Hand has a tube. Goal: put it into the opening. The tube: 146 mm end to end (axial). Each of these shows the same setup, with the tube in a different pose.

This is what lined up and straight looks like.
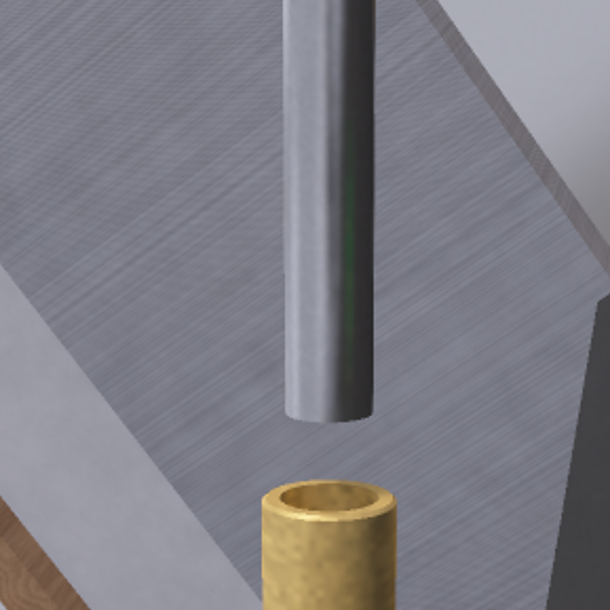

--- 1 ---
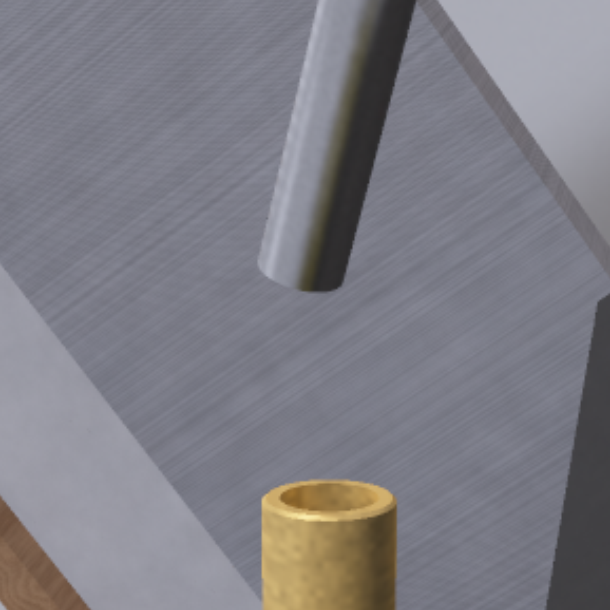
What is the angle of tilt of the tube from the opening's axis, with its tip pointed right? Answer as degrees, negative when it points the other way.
-12.8
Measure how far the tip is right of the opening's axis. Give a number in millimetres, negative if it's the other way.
-2.7
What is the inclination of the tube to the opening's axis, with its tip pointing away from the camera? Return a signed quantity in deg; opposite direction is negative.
16.8
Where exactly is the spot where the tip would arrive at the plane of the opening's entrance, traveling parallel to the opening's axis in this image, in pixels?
(301, 487)
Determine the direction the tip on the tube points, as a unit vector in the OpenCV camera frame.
[-0.22, 0.82, 0.52]

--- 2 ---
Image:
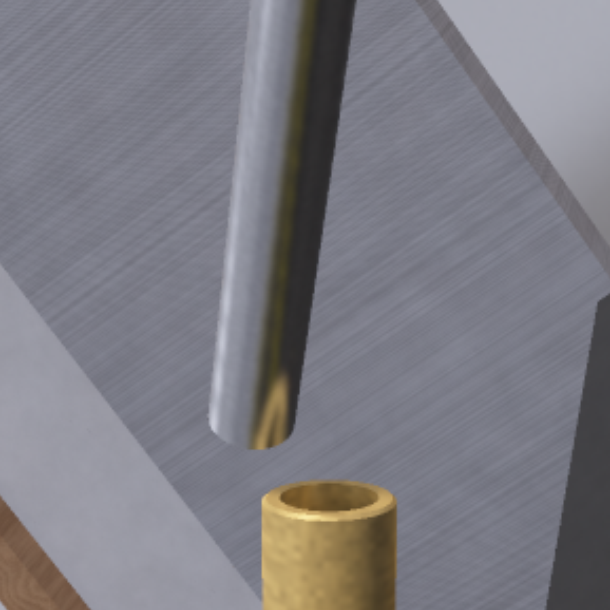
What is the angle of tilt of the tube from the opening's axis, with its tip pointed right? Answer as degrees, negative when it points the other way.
-6.2
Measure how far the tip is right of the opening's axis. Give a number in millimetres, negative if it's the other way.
-7.6
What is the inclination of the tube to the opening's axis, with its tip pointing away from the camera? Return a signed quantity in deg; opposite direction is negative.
28.7
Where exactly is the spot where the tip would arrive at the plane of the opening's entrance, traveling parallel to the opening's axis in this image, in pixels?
(252, 492)
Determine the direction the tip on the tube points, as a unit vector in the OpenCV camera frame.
[-0.12, 0.71, 0.70]

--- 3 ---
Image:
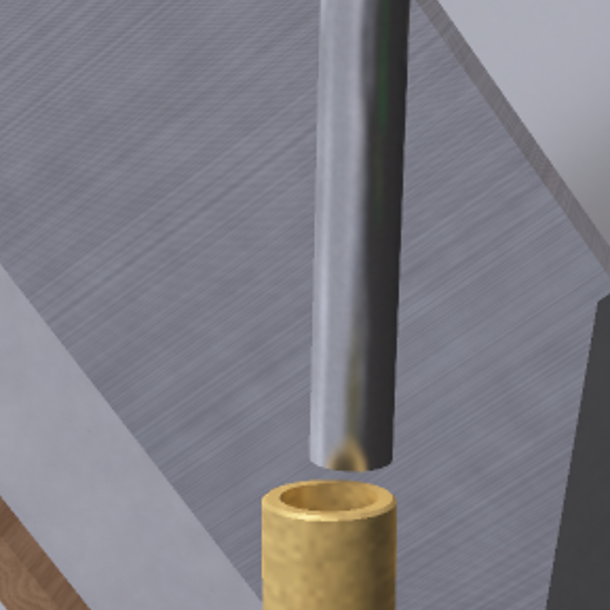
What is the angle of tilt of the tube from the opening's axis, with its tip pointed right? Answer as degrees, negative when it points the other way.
-1.5
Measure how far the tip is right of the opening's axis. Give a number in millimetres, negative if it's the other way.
2.2
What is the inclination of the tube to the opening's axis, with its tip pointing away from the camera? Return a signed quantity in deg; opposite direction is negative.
3.6
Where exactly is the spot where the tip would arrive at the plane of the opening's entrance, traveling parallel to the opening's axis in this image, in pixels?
(350, 473)
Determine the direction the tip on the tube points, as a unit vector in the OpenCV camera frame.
[-0.03, 0.94, 0.33]

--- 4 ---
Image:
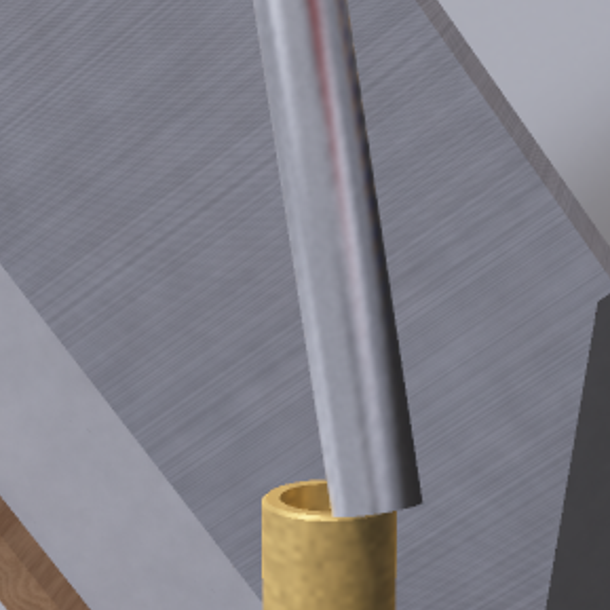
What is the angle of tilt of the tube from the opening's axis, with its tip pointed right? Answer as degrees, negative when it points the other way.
8.8
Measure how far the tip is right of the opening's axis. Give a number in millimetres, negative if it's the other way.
4.6
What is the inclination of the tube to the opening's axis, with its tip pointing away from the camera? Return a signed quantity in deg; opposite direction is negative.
-11.5
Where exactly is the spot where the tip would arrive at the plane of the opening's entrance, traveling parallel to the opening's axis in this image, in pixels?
(377, 528)
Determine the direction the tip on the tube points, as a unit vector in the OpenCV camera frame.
[0.15, 0.99, 0.07]

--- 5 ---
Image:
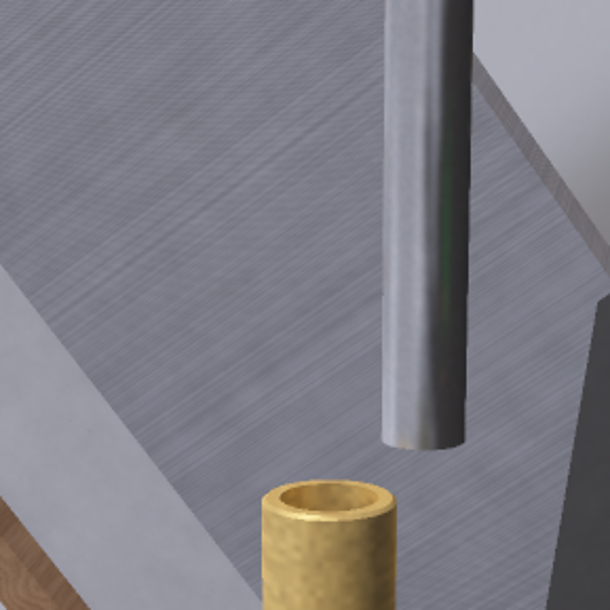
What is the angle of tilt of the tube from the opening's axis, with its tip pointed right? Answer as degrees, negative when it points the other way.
0.0
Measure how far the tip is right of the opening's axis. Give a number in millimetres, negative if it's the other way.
9.4
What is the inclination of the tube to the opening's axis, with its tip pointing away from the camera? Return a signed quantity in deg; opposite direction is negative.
0.0
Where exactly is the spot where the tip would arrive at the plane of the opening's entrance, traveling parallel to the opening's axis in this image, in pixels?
(422, 474)
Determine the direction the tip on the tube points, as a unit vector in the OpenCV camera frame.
[0.00, 0.96, 0.27]

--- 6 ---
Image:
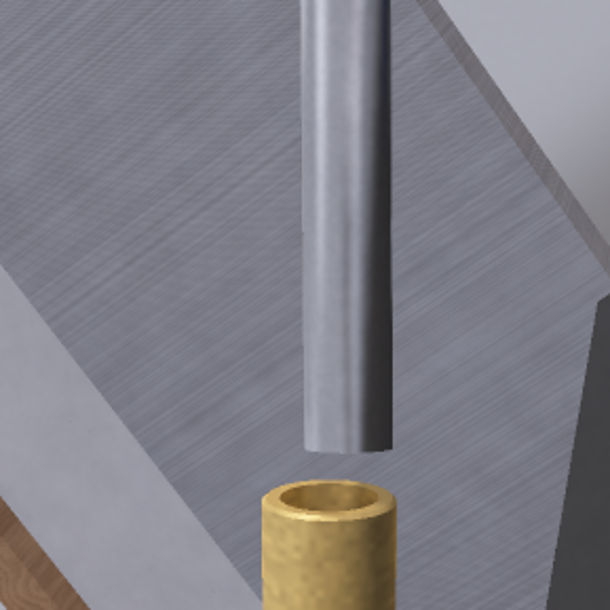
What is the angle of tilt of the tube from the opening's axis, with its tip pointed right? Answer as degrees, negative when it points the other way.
0.5
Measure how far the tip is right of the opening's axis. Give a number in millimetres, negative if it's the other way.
1.9
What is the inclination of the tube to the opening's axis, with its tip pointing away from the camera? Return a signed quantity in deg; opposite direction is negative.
-8.6
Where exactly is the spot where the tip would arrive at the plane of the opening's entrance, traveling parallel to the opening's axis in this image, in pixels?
(348, 503)
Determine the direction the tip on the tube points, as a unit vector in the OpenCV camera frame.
[0.01, 0.99, 0.13]

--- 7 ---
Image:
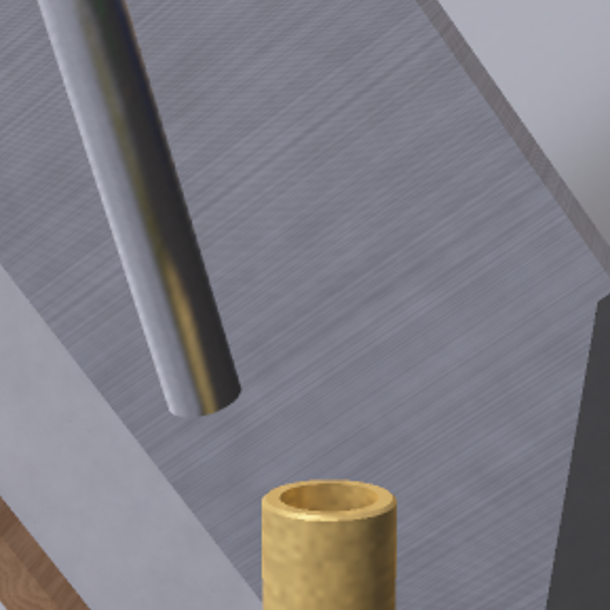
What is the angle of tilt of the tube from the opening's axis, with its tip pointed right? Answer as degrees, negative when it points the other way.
13.9
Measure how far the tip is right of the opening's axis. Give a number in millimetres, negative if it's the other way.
-13.0
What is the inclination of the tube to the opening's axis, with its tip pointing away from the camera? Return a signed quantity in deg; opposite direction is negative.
15.1
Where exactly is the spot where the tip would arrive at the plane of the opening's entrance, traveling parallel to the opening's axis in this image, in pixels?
(205, 423)
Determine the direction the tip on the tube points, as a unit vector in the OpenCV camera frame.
[0.23, 0.83, 0.51]
